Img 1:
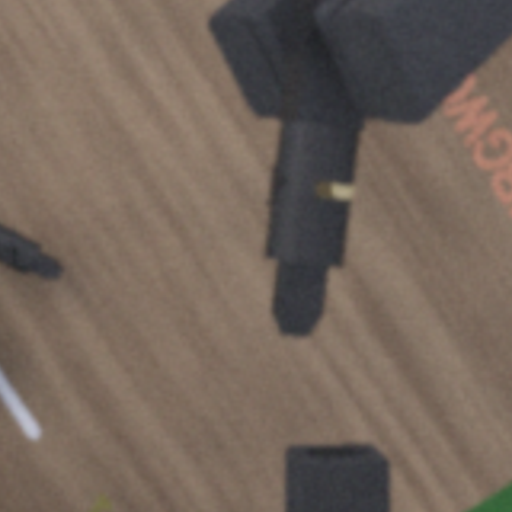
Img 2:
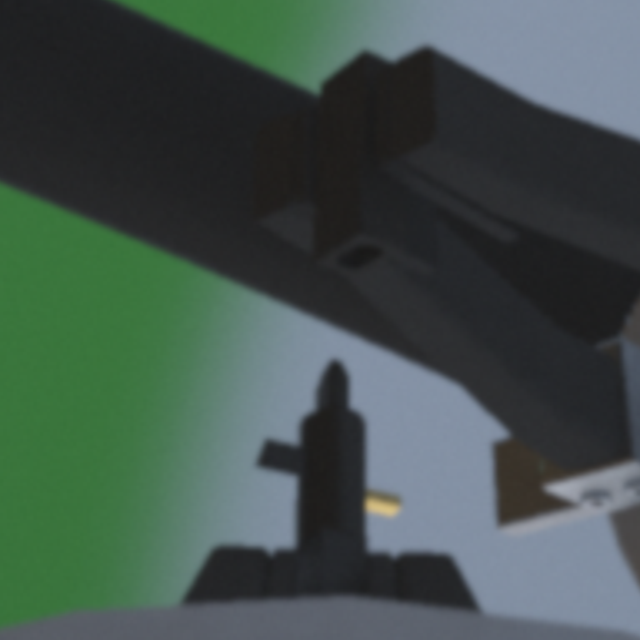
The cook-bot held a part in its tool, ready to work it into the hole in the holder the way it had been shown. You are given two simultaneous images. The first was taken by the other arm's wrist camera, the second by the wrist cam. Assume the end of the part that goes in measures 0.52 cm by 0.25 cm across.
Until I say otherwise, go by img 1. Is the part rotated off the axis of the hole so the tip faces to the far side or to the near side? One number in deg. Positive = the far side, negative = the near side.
-5
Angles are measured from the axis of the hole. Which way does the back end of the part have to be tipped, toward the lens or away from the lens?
Toward the lens
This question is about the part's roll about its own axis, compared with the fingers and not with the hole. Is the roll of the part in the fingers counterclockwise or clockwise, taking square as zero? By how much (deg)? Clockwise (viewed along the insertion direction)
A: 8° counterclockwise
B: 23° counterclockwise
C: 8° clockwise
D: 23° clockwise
D
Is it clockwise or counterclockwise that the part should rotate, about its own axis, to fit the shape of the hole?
Clockwise
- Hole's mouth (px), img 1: (337, 451)
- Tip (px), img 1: (294, 336)
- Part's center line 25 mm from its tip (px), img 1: (326, 82)
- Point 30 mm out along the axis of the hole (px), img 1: (341, 141)
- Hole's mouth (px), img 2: (359, 257)
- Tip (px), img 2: (332, 366)
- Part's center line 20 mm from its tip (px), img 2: (330, 544)
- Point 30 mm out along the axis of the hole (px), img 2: (352, 533)
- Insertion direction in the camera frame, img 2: [0.04, -0.80, 0.60]
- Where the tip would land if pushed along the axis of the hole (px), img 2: (335, 272)
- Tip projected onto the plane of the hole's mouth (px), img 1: (292, 452)
